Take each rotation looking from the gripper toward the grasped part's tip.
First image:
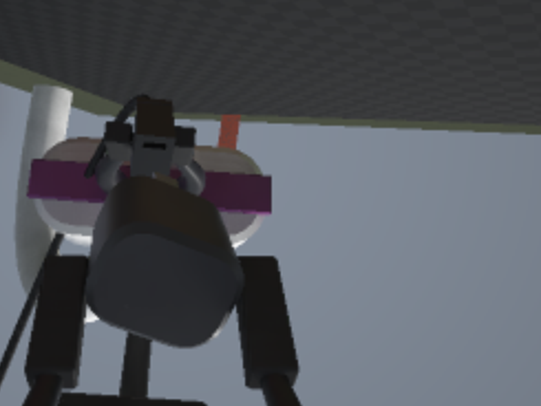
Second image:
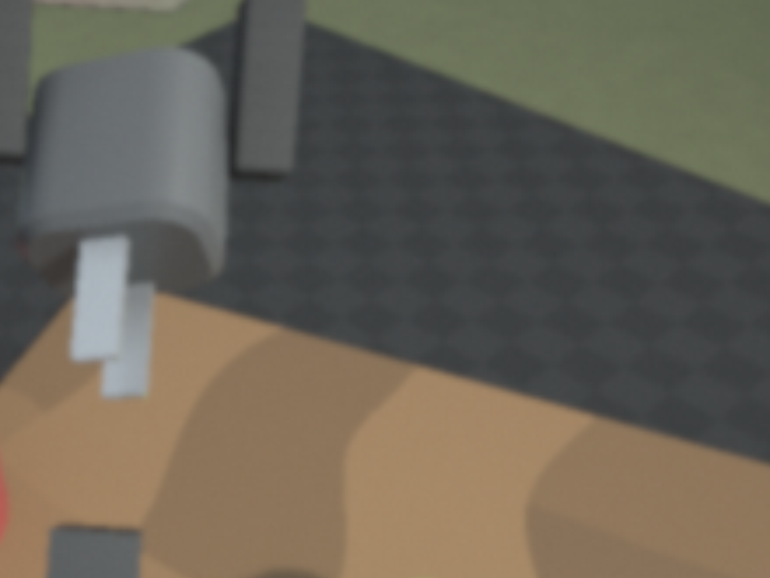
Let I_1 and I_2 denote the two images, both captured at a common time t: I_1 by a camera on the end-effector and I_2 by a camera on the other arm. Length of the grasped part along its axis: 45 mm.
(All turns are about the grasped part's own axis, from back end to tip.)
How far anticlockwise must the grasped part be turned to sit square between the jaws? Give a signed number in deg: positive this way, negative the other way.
23

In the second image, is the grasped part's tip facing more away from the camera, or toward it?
toward
